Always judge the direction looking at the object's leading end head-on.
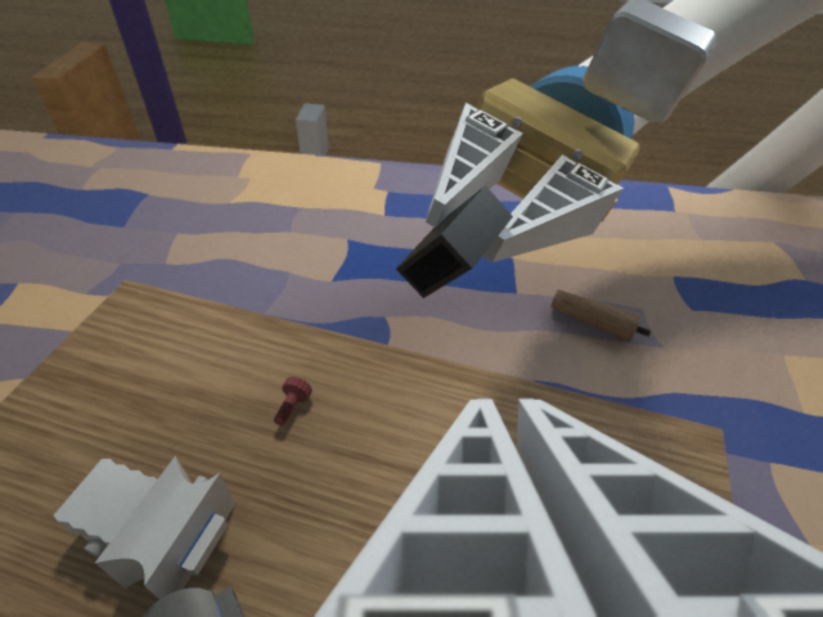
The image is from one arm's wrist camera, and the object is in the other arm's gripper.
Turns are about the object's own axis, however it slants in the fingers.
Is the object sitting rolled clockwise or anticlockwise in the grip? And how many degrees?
Clockwise, 24°

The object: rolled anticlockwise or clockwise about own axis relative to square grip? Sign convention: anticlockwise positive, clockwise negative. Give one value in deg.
-24
